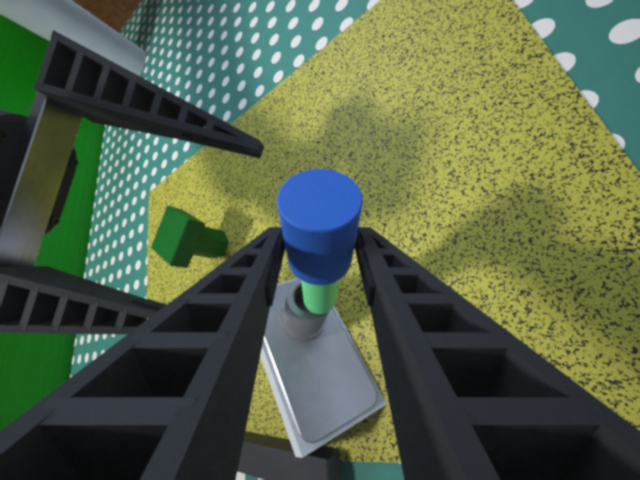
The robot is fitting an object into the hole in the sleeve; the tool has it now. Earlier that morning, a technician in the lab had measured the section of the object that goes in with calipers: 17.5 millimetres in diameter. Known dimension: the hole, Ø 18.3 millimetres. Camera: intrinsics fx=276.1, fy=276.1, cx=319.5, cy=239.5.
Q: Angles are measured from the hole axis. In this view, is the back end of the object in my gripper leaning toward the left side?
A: Yes

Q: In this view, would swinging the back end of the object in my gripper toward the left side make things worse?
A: Yes

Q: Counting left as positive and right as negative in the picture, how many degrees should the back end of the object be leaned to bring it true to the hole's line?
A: -9°

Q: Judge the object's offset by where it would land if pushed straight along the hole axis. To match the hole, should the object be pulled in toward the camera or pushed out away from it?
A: Pushed out

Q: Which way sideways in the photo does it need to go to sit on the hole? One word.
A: left

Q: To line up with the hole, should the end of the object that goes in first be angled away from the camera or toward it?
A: toward

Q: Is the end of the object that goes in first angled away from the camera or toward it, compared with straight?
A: away

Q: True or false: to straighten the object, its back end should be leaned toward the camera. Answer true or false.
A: false
